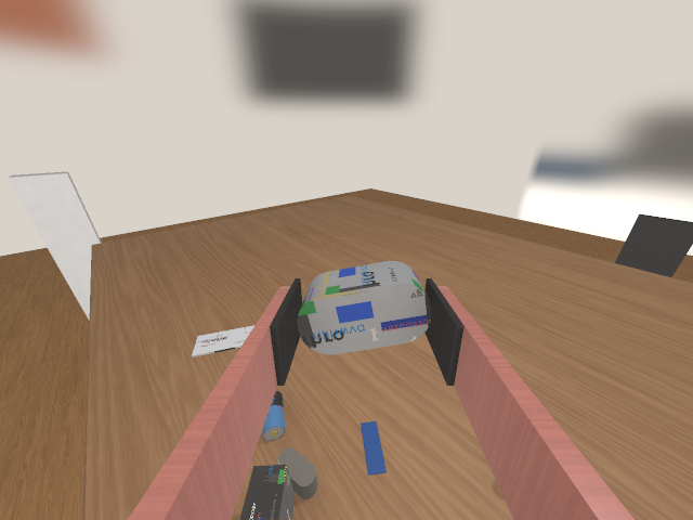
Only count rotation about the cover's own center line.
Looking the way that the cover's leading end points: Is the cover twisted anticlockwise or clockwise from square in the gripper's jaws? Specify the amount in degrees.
11° anticlockwise

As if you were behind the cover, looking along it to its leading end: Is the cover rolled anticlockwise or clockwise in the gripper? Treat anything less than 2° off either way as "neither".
Anticlockwise

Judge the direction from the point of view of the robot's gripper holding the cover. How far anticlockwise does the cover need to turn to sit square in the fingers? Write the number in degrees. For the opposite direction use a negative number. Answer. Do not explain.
-11

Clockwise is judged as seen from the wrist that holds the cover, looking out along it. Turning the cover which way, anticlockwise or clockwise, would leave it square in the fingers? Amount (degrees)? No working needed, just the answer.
11° clockwise
